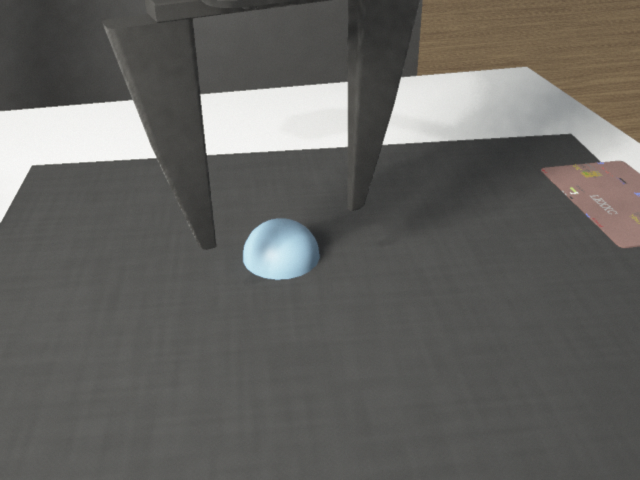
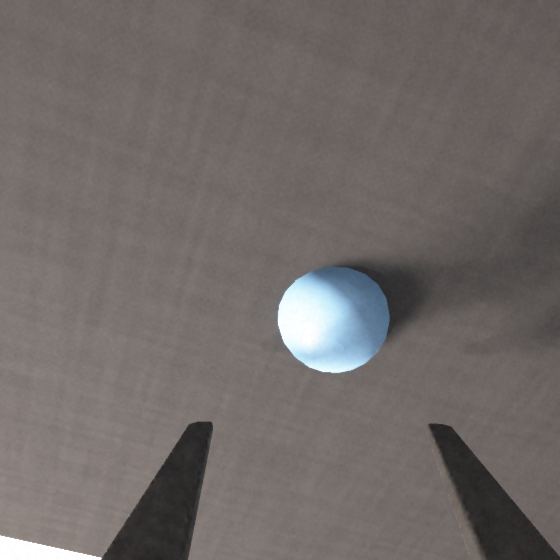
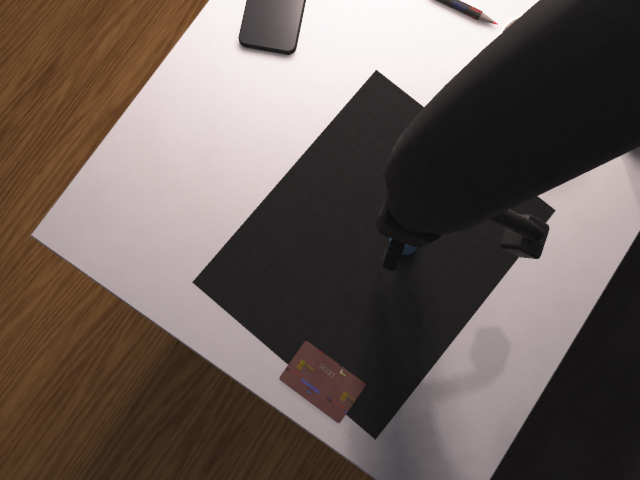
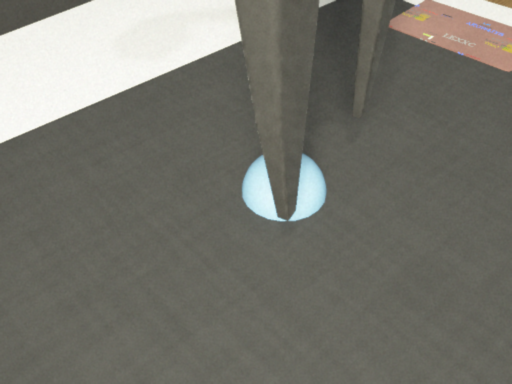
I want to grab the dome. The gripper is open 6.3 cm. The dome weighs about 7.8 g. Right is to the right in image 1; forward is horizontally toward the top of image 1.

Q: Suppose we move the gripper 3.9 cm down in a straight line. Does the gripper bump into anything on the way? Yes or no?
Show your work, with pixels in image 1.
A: Path of the gripper's tip: (284, 226) to (288, 297)
Height above the table: 3.0 cm to -0.9 cm
After 3.0 cm, a finger hits the table at (350, 266).
Answer: Yes
